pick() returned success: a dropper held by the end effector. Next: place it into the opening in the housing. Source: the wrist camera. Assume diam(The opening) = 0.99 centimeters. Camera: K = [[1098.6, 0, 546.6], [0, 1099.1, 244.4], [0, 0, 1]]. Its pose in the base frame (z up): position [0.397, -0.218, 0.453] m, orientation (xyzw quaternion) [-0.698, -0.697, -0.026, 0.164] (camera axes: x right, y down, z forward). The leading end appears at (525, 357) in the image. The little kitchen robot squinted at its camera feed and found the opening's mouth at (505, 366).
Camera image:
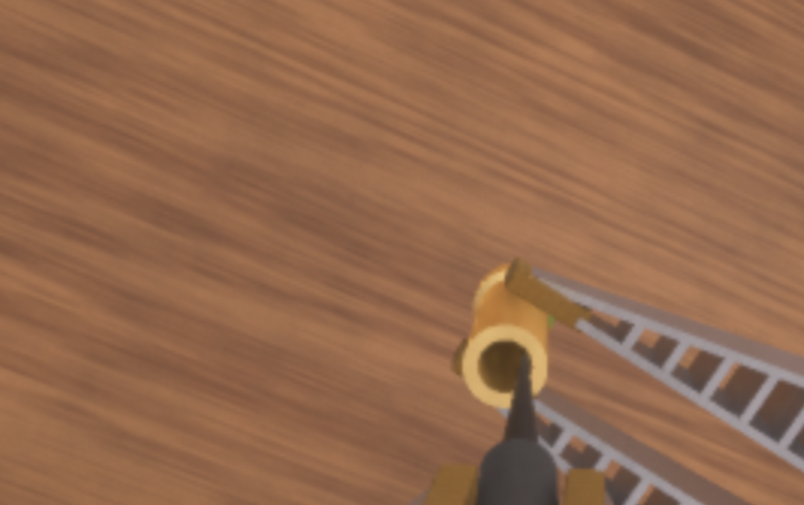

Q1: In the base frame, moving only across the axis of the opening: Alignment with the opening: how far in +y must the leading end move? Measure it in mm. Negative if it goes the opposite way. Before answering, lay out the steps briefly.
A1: Move right ≈ -3.3 mm, along [0.16, 0.96, 0.22]
Move away from the camera ≈ 3.0 mm, along [0.92, -0.06, -0.38]
y: -3.3 × 0.96 + 3.0 × -0.06 = -3.3 mm
Final answer: -3.3
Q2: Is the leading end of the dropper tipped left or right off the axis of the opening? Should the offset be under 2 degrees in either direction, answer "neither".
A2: neither
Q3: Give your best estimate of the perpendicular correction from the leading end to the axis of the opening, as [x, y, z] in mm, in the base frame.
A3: [2.2, -3.3, -1.8]
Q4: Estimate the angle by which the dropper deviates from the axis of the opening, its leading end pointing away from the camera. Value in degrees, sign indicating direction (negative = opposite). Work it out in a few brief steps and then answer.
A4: If it were straight, the dropper would be seen about 15° from end-on
It's seen about 22° from end-on
Its back end leans 22 - 15 = 7° away from the camera, so its leading end points toward the camera
Final answer: -7
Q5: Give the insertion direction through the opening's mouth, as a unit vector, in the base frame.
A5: [-0.35, 0.26, -0.90]
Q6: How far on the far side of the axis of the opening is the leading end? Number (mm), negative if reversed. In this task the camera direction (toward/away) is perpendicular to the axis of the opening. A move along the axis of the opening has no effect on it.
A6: -3.0
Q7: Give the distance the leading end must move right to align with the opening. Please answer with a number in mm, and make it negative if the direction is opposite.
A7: -3.3
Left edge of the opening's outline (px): (477, 362)
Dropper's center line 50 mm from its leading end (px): (517, 497)
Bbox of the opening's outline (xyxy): [477, 339, 532, 393]
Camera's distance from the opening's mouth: 19.7 cm
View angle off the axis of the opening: 16 degrees
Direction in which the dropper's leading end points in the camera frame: [0.00, -0.27, 0.96]
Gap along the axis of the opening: 2.8 mm
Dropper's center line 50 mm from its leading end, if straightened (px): (514, 457)
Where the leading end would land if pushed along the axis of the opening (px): (525, 353)
